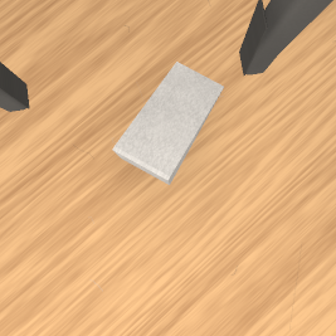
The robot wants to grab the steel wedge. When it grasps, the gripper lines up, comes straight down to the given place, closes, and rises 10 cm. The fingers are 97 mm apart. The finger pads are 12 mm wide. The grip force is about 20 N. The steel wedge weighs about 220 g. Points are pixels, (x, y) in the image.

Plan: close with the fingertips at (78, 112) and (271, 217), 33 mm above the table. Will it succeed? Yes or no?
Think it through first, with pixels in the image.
Way in: clear.
Between the pads: nothing. They close 4 mm short of it.
Answer: No
